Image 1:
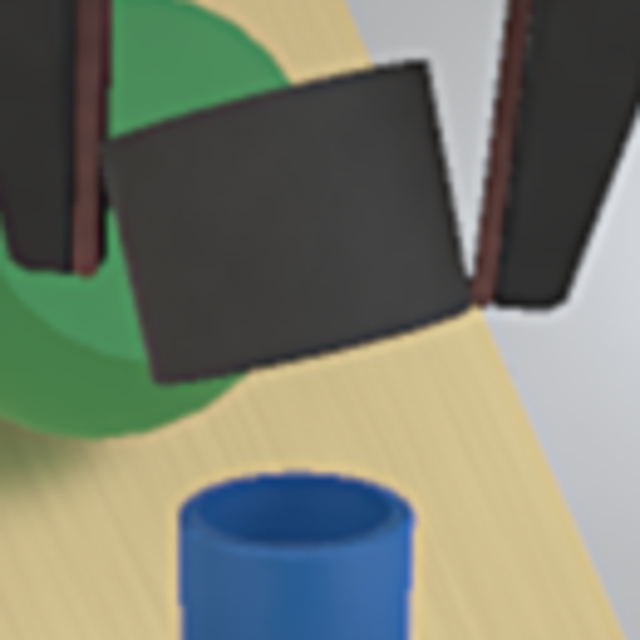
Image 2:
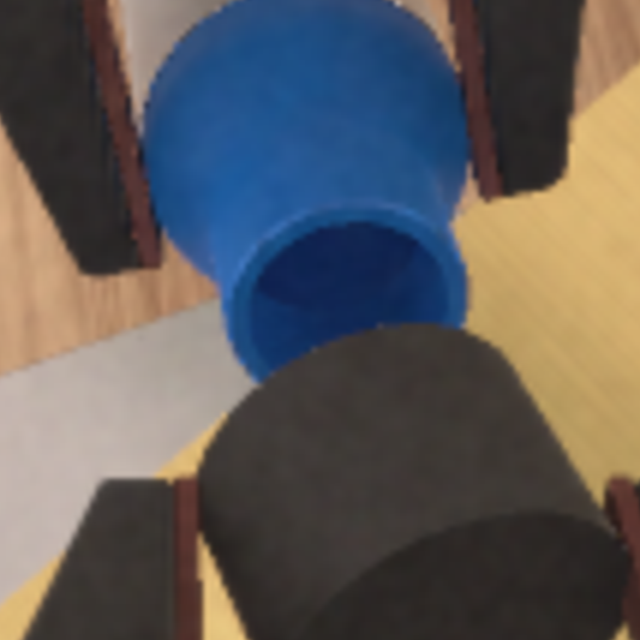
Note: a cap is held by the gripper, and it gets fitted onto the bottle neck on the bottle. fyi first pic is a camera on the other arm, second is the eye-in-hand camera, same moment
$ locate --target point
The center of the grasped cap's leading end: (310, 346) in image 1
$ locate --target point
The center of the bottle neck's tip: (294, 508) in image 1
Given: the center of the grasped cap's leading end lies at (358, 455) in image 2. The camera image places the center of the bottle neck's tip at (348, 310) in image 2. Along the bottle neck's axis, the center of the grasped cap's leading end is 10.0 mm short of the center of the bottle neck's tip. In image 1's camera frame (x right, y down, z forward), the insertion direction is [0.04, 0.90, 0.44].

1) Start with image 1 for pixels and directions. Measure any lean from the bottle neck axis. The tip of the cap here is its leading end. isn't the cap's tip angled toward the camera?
yes
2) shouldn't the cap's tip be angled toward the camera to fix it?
no
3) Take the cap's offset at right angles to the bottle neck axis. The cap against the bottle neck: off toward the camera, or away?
away
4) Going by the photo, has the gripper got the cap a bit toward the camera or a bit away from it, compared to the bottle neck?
A bit away from the camera, 4.2 mm.
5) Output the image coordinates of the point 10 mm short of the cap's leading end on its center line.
(279, 197)
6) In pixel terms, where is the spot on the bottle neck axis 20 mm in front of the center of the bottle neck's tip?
(297, 208)
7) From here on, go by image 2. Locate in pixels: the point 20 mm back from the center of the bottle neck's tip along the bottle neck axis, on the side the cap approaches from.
(396, 497)
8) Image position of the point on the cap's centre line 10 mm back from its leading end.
(418, 571)
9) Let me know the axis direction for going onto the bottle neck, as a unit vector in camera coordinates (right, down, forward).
[-0.07, -0.61, 0.79]
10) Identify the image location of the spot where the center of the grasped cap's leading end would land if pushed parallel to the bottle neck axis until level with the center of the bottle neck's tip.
(336, 365)
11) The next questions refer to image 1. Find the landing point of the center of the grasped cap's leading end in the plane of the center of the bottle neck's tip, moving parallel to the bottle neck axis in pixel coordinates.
(309, 487)
